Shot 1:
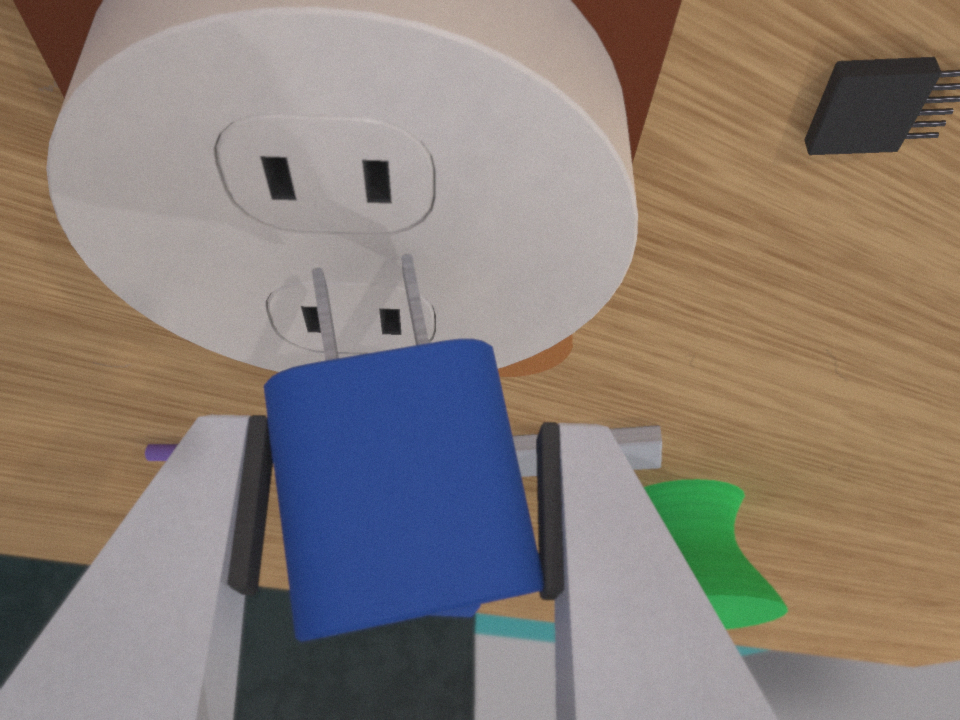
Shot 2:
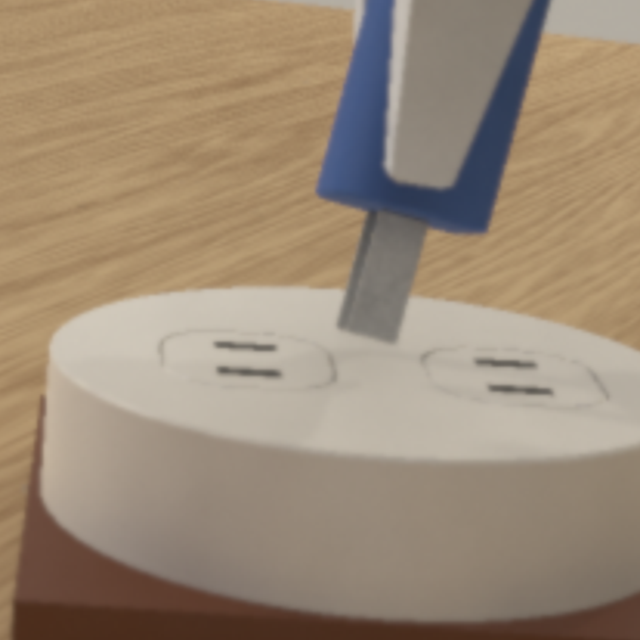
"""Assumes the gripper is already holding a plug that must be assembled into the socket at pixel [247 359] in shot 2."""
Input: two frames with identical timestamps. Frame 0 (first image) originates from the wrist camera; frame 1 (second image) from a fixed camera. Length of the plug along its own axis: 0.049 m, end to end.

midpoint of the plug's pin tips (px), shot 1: (363, 269)
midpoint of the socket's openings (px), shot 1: (328, 180)
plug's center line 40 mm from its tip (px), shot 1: (411, 546)
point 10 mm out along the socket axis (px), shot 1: (320, 242)
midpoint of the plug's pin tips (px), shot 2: (364, 336)
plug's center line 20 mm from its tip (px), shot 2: (405, 185)
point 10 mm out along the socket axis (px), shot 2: (253, 282)
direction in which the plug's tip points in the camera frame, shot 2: [-0.26, 0.96, 0.06]
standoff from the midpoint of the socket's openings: 3.0 mm
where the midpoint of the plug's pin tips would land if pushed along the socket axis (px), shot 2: (362, 359)
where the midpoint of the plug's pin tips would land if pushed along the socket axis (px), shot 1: (364, 252)

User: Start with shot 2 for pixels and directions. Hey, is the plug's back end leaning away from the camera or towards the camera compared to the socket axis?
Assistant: away

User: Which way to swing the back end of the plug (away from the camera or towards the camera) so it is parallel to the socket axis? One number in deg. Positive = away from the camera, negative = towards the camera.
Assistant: -13

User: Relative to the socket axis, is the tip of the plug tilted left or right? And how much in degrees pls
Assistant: left, 10°

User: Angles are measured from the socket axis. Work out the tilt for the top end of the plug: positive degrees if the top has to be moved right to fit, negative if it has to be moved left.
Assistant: -10°

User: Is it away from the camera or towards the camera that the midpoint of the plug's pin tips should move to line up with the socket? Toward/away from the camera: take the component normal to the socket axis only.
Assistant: towards
